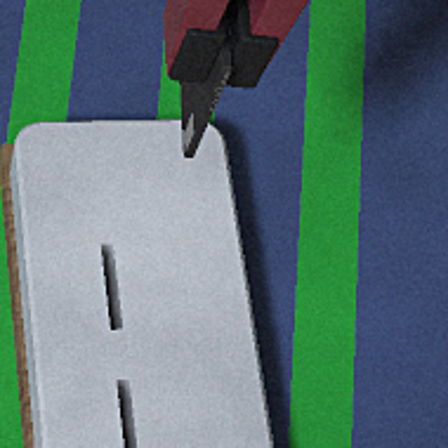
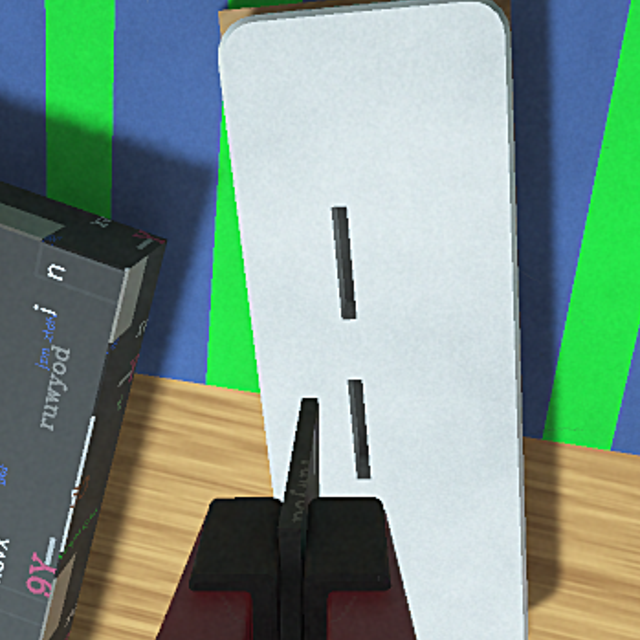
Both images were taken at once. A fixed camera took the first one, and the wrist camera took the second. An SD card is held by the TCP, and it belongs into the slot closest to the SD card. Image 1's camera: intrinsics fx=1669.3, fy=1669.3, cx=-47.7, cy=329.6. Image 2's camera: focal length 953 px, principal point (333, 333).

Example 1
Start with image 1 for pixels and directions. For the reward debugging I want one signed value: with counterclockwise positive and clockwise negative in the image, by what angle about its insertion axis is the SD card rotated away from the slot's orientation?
-5°
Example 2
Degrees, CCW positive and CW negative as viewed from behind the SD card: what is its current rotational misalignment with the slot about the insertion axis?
-5°
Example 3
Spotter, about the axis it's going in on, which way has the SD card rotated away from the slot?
Clockwise
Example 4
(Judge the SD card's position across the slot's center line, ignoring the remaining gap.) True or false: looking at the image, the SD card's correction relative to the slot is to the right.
False
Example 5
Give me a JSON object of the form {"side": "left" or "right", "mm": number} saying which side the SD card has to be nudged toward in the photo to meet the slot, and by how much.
{"side": "left", "mm": 2.9}
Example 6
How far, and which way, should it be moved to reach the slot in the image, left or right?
2.9 mm left
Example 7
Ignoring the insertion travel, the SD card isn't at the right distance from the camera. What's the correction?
Move it farther from the camera.
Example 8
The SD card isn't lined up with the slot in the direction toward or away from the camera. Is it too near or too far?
Too near
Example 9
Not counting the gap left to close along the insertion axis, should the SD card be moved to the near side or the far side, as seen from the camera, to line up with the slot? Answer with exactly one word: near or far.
far
